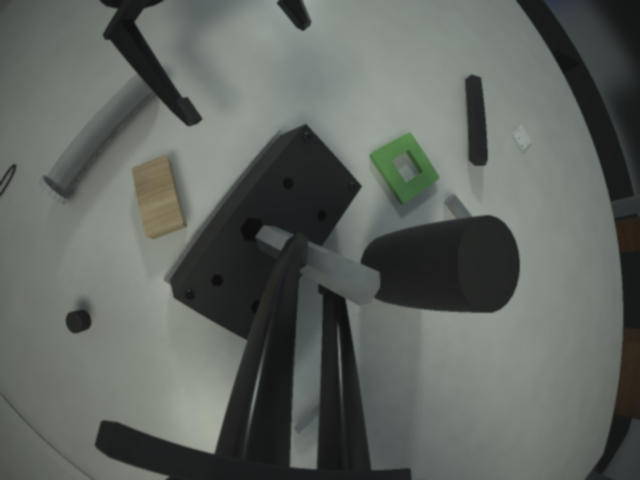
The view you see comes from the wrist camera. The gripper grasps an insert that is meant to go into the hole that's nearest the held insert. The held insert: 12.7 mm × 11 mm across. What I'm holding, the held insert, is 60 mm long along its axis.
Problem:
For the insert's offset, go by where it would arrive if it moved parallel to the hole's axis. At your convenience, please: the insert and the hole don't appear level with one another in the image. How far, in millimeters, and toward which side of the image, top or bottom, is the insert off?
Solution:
Toward the bottom, 1 mm
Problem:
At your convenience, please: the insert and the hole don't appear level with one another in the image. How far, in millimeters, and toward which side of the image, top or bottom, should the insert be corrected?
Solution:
Toward the top, 1 mm
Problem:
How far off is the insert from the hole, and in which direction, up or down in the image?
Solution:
1 mm down
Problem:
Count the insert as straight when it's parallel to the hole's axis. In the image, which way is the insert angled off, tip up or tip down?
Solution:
Tip up
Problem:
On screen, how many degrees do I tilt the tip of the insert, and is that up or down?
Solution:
5°, down
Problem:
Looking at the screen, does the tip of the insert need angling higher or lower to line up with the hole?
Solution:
Lower
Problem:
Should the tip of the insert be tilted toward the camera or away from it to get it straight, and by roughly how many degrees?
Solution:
Away from the camera, 14°
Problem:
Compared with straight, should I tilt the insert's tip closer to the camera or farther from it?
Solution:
Farther from the camera.
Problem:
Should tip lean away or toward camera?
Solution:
away
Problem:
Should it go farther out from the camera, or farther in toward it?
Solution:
Farther in toward the camera, 4 mm.
